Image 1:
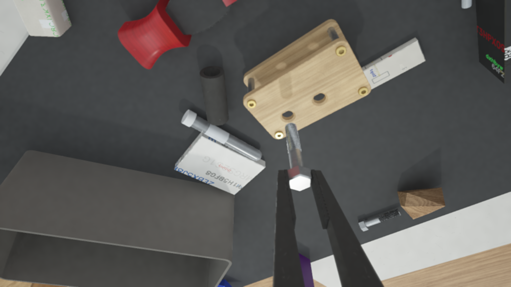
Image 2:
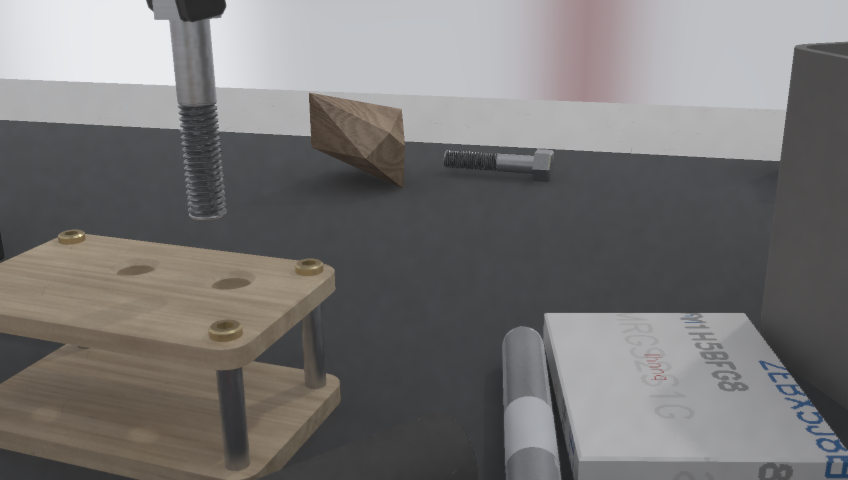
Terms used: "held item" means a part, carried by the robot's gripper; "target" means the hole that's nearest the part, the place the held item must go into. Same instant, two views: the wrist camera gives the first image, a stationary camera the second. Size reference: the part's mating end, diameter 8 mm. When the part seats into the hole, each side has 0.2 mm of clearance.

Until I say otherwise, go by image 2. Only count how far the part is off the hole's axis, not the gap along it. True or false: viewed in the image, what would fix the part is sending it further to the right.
True
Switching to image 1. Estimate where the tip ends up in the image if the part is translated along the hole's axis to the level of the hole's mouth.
x=288, y=112
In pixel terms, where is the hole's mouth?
x=287, y=116
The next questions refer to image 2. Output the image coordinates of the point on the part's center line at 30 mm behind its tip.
x=194, y=71
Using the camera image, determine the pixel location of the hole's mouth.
x=230, y=279
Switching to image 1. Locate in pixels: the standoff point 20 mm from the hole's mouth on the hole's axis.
x=290, y=135
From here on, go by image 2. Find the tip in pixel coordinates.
x=207, y=214
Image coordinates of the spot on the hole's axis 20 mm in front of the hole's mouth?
x=223, y=191
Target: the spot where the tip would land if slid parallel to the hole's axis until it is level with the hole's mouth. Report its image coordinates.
x=214, y=283
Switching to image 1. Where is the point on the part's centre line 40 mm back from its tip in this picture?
x=298, y=173
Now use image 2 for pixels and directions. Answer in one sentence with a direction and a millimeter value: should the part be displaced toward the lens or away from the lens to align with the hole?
It should be displaced 1.3 mm away from the lens.
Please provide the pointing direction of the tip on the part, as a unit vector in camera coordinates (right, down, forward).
[0.01, 0.94, 0.33]
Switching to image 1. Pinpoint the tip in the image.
x=290, y=126
